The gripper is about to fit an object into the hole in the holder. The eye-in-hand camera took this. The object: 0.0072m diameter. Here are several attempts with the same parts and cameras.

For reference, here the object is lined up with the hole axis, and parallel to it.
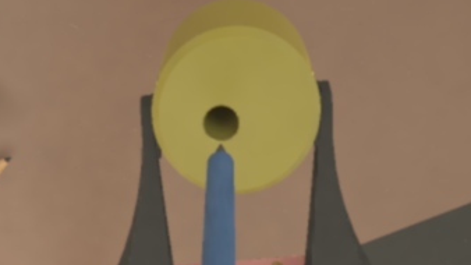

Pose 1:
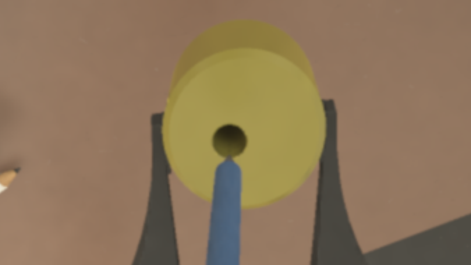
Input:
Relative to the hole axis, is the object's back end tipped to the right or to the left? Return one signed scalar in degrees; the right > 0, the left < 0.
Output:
-1.0

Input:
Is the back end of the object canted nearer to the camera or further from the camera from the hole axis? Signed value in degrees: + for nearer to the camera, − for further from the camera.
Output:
1.4

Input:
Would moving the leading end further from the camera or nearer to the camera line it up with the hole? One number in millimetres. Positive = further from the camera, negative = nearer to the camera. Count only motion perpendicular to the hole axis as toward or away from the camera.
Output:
3.9

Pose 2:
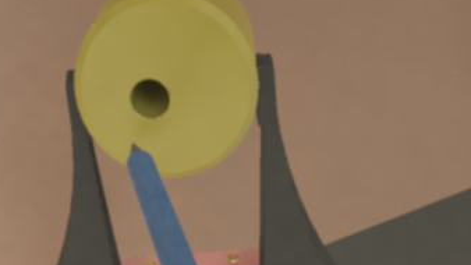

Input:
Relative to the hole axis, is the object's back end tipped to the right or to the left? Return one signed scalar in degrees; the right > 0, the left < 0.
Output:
12.8

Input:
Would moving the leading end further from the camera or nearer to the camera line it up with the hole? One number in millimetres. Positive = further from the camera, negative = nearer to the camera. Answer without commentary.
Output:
-12.1

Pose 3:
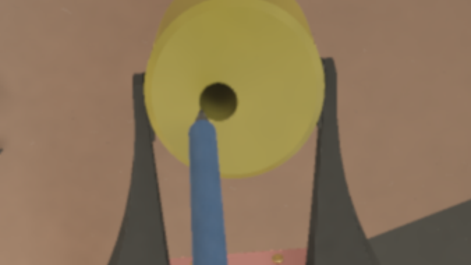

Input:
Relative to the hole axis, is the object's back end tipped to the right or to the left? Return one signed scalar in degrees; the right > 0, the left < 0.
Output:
3.3

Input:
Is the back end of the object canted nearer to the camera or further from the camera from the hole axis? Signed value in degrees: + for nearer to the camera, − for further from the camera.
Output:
-5.6

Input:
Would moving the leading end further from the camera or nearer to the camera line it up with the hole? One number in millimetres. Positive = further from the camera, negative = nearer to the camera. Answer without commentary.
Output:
-0.4

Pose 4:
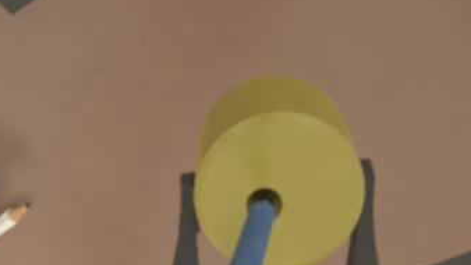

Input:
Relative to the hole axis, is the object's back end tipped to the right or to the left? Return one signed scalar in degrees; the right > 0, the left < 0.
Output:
-6.0

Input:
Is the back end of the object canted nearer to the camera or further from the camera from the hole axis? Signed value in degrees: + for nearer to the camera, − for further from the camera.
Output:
9.2

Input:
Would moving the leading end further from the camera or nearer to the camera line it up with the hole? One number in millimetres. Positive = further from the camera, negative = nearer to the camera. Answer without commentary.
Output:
3.1

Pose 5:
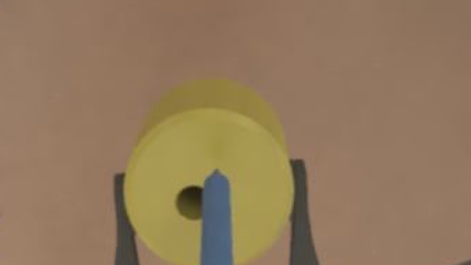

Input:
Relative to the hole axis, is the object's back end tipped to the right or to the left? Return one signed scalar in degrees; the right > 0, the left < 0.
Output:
0.5

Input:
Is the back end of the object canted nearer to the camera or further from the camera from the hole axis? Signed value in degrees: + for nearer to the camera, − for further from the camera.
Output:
0.7

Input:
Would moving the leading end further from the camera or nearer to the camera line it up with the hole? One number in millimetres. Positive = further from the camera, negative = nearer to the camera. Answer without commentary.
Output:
11.5

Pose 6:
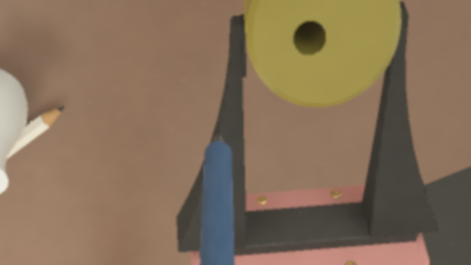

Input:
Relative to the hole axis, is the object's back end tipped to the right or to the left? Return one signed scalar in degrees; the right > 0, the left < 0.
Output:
0.1

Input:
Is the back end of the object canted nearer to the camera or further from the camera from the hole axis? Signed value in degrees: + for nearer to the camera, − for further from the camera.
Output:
-1.1

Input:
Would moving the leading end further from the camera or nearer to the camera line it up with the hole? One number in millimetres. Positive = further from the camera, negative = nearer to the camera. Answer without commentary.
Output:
-5.7

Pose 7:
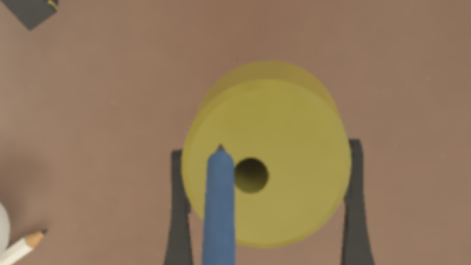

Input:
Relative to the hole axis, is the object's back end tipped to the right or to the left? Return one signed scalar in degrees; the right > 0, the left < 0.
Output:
3.0

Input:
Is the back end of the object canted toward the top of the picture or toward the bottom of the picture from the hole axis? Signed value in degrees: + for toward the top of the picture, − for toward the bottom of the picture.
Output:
-6.9

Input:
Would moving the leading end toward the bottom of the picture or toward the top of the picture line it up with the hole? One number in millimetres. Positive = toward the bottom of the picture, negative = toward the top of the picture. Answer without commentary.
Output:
11.1
